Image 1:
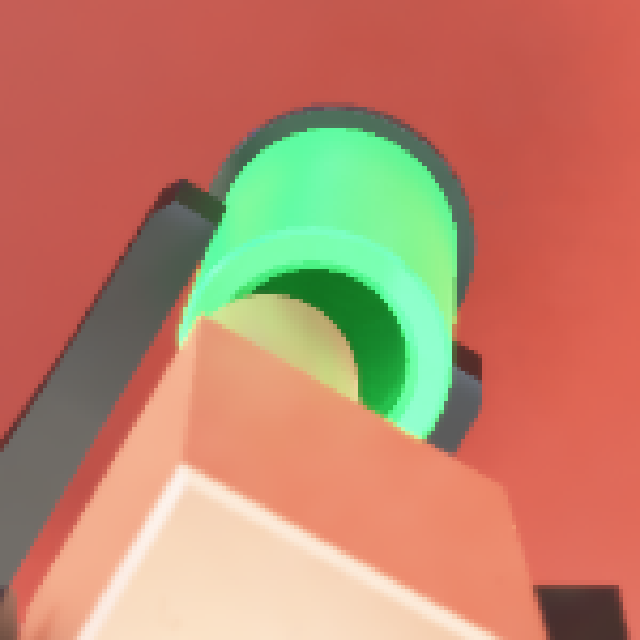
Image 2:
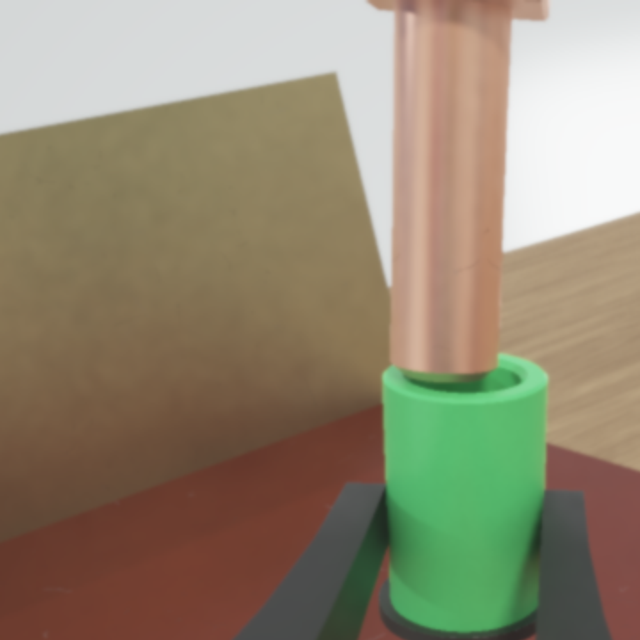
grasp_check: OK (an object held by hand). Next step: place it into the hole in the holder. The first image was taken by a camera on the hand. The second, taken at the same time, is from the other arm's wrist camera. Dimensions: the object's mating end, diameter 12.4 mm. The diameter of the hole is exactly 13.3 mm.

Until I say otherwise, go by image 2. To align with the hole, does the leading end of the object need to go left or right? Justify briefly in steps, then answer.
Tip at (444, 373), hole at (465, 373)
Gap along the axis ≈ 0.7 mm
Pushed straight in, it lands at (444, 379)
Its miss has a component of 21.3 px left
Scale that way ≈ 8.59 px/mm
Offset = 21.3 / 8.59 = 2.5 mm
So: right
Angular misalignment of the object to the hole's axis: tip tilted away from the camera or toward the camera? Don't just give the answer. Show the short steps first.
If it were straight, the object would be seen about 72° from end-on
It's seen about 78° from end-on
Its tail end leans 78 - 72 = 6° away from the camera, so its tip points toward the camera
So: toward
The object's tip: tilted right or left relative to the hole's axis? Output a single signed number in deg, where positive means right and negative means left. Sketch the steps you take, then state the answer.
Tip at (444, 373)
30 mm back along its center line: (451, 97)
If it were straight, that would be at (441, 97)
The difference has a component of 9.6 px right
At about 9.52 px/mm, that's 9.6 / 9.52 = 1.0 mm
Its tail end leans asin(1.0 / 30) = 2° that way, so its tip points left
So: -2
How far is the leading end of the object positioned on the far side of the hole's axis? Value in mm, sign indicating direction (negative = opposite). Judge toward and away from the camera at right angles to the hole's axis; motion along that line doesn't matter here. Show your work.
Image 2: tip at (444, 373), hole at (465, 373)
Image 1: tip at (269, 376), hole at (314, 361)
Let g be the gap along the axis, d the offset away from image 2's camera, and s the offset to the right in image 2
s ≈ -2.5 mm
In image 2 it looks 0.0 mm out along the axis: 0.95 g + 0.3 d = 0.0
In image 1 it looks 1.7 mm out along the axis: 0.32 g - 0.92 d + 0.23 s = 1.7
Solving: g = 0.7 mm, d = -2.2 mm
So: -2.2
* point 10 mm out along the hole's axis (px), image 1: (305, 408)
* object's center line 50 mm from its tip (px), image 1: (266, 606)
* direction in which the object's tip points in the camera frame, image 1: [-0.10, -0.35, 0.93]
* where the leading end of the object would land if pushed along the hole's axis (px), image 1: (269, 373)
